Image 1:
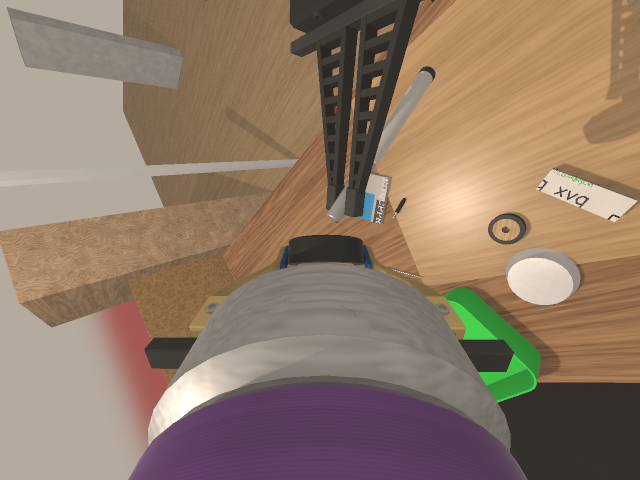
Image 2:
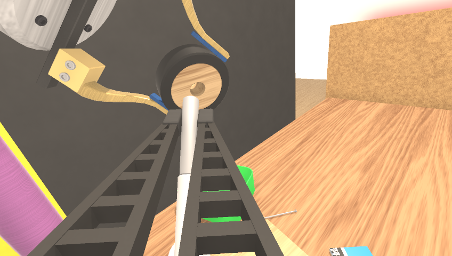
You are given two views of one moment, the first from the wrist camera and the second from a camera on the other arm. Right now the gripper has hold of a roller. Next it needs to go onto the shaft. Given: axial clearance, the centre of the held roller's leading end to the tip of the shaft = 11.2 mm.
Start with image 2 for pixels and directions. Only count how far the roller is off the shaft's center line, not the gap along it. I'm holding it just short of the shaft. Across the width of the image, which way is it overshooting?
To the right.
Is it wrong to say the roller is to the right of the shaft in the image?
No
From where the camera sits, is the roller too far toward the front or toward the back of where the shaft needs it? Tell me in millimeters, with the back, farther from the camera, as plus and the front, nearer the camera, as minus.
+7.2 mm
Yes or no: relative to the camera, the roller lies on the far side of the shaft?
Yes
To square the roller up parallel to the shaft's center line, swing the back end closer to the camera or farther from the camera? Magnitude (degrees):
closer, 26.4°
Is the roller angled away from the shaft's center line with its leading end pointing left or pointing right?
right
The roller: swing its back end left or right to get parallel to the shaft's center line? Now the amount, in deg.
right, 20.1°
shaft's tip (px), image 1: [332, 219]
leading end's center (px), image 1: [325, 241]
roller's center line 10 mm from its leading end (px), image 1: [325, 258]
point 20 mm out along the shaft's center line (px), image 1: [312, 249]
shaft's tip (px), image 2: [190, 99]
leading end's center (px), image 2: [197, 89]
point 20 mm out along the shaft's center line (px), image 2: [191, 68]
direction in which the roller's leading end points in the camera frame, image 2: [0.44, 0.62, -0.64]
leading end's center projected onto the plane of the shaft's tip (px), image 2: [197, 106]
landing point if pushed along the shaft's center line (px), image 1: [336, 225]
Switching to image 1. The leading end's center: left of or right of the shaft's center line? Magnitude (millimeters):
right, 3.7 mm
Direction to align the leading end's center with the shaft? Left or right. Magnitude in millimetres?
left, 3.7 mm
